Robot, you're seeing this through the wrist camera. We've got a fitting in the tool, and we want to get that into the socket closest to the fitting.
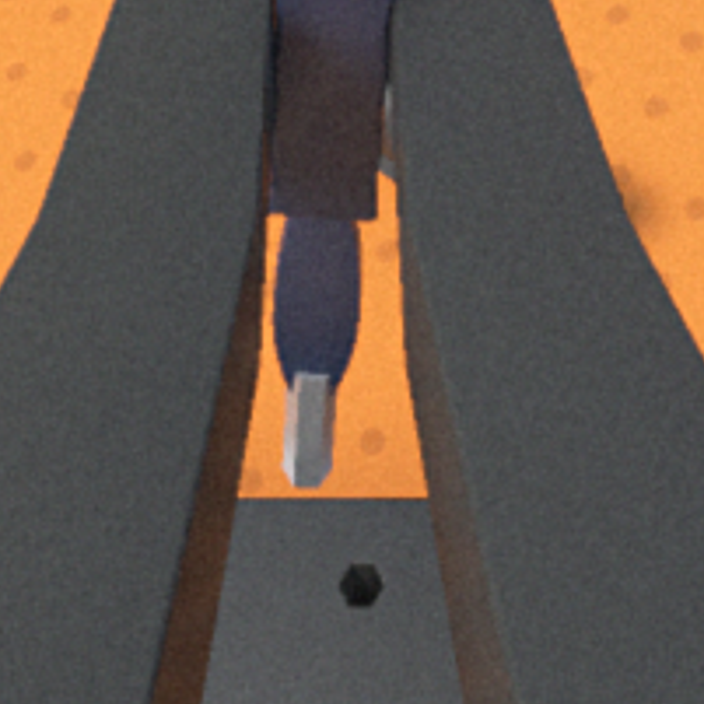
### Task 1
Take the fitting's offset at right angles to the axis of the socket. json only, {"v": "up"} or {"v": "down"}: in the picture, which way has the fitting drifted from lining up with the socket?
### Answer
{"v": "up"}

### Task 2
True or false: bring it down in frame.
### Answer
True

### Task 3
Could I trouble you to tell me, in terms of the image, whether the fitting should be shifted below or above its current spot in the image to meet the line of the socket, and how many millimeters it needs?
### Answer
Below, 2.3 mm

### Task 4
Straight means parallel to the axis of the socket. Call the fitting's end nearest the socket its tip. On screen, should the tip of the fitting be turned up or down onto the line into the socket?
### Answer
up

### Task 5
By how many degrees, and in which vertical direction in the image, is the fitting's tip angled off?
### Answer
13° down

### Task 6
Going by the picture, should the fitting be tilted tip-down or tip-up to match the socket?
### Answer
tip-up

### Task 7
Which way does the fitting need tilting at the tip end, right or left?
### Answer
Right
